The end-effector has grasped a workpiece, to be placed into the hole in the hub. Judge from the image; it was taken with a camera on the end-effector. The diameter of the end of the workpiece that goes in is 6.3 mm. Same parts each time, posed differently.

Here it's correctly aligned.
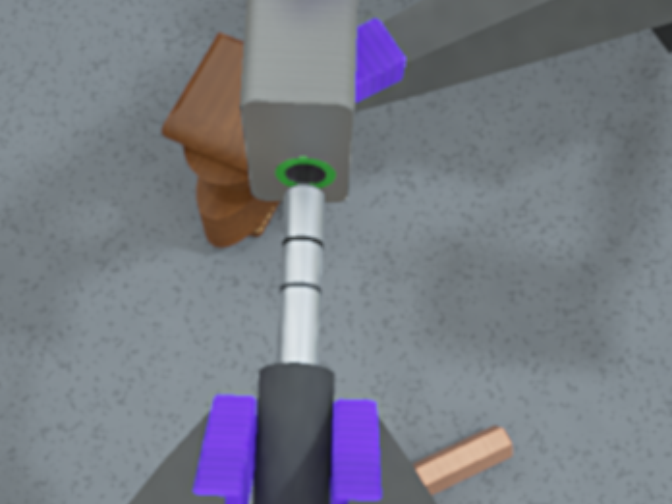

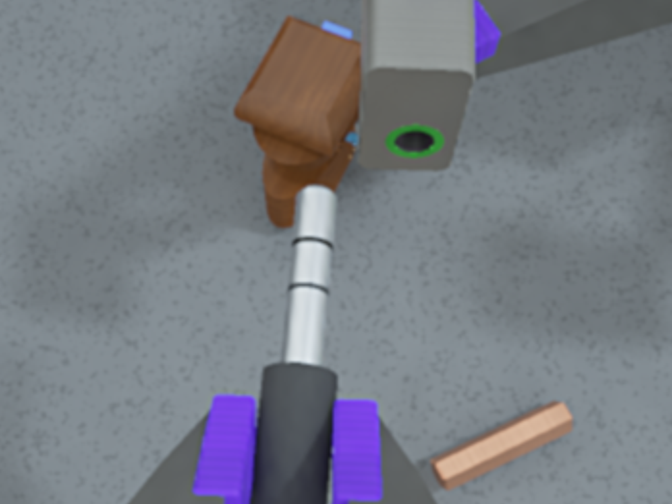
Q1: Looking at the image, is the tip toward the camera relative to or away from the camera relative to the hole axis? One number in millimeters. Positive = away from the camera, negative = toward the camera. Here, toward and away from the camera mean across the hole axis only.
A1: -3.9
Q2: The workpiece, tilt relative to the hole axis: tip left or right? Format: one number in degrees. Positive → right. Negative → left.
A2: +2.8
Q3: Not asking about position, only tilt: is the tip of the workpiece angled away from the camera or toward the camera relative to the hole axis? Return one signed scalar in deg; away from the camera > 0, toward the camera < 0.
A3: +0.7
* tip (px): (317, 193)
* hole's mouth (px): (414, 141)
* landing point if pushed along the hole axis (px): (320, 127)

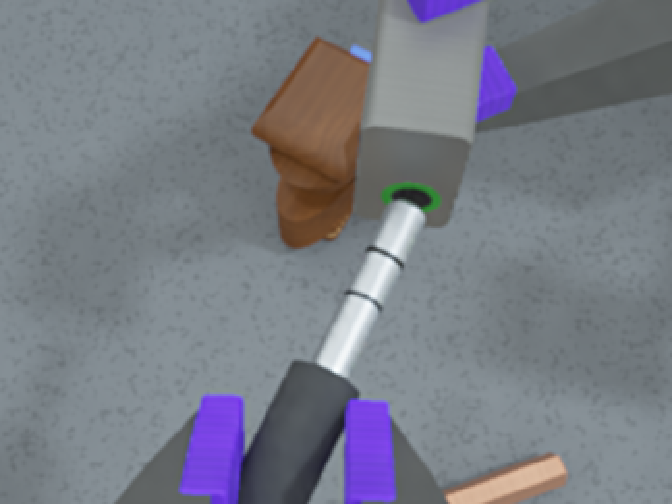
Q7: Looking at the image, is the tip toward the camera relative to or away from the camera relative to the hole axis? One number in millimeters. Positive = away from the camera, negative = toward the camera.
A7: -3.3
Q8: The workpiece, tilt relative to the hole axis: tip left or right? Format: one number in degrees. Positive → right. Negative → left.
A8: +17.6
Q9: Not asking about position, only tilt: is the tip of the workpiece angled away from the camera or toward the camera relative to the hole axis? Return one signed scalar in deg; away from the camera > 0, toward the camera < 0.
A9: -1.2
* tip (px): (408, 208)
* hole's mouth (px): (411, 198)
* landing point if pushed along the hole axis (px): (411, 188)

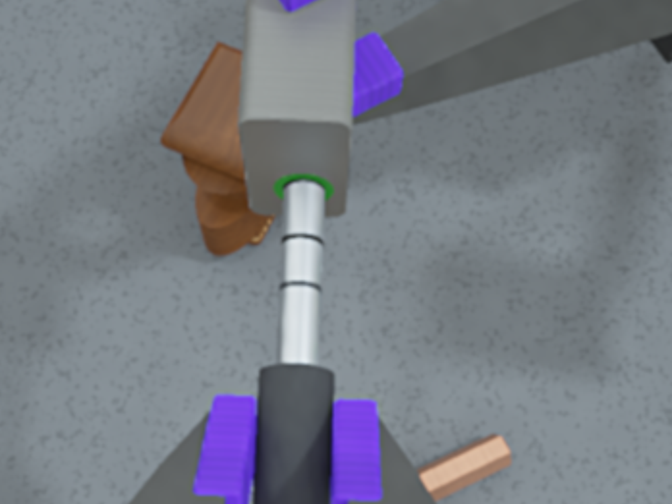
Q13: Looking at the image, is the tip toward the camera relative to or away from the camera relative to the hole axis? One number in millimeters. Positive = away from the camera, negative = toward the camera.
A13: -2.5
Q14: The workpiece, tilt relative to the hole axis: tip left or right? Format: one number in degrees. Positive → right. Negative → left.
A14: -0.1
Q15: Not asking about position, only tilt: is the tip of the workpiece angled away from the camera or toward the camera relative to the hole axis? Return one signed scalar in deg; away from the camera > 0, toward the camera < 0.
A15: -2.2
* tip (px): (304, 186)
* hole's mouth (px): (303, 189)
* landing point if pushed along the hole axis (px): (304, 181)

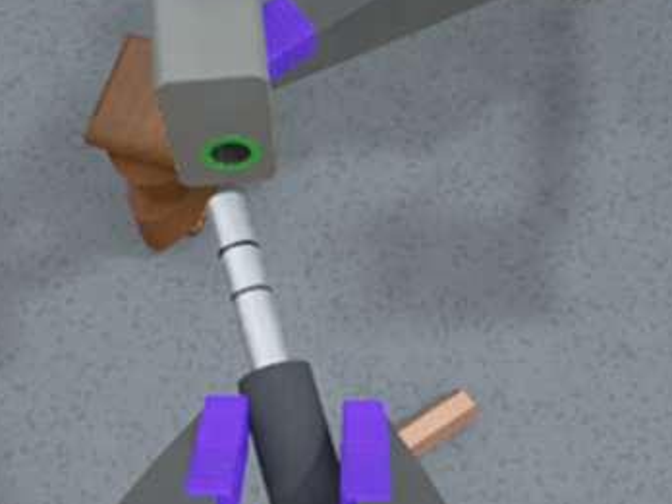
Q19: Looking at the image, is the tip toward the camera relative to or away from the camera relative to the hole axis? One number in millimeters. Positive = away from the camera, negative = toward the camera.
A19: +1.3
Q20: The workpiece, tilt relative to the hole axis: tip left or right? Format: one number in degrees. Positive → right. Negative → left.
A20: -9.9
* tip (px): (223, 199)
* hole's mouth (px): (230, 153)
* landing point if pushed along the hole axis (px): (220, 158)

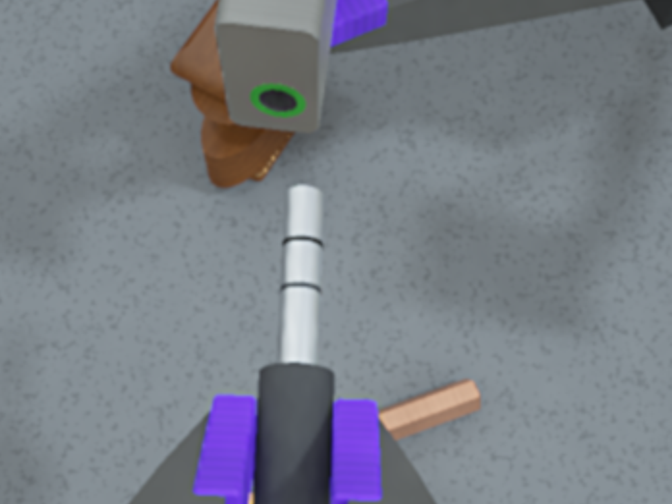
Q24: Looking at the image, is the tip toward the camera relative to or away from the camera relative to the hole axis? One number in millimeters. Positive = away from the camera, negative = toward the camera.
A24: -7.9
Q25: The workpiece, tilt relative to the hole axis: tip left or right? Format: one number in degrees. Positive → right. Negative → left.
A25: -5.0
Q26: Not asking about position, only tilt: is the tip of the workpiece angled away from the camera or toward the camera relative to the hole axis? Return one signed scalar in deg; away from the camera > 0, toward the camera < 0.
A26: +1.8
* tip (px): (304, 191)
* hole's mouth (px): (277, 100)
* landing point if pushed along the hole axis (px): (320, 80)

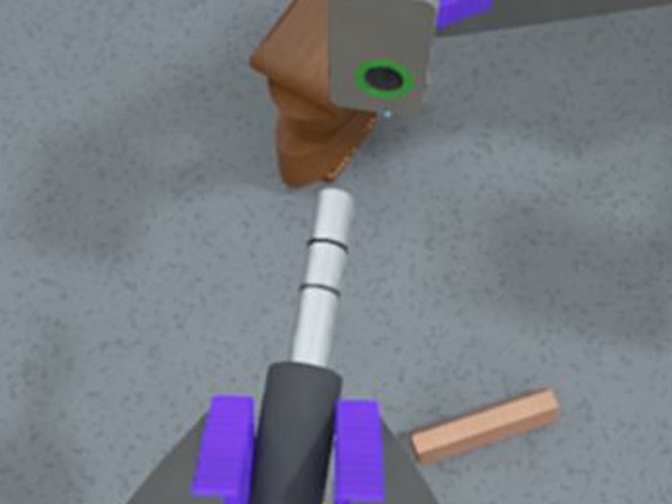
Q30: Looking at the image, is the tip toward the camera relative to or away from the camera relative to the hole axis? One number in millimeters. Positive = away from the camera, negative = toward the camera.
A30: +1.3
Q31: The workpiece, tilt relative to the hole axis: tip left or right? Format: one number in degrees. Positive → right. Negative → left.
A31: -0.1
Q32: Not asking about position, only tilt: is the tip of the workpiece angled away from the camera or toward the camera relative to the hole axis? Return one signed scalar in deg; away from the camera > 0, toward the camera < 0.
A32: +0.7
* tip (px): (336, 195)
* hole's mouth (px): (383, 79)
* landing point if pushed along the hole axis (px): (356, 79)

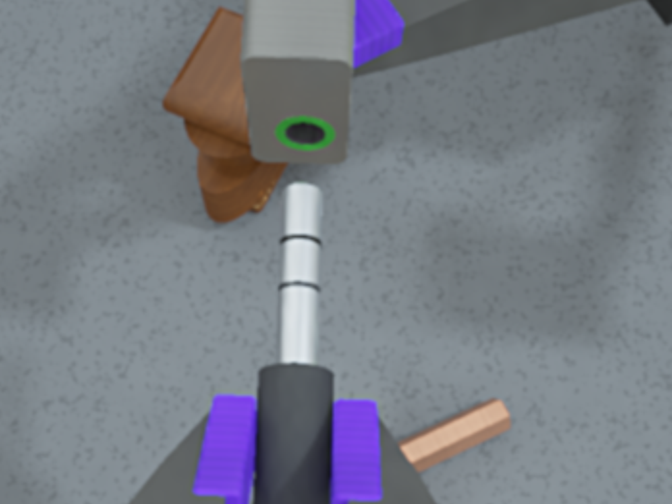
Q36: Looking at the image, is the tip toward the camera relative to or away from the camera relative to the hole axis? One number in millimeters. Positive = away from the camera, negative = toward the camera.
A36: -1.2
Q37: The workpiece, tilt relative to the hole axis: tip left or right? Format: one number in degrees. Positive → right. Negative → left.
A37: -0.6
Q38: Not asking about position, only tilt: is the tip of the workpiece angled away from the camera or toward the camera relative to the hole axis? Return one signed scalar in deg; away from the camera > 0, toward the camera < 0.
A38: -1.0
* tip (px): (302, 188)
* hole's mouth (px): (305, 133)
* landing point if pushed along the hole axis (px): (304, 129)
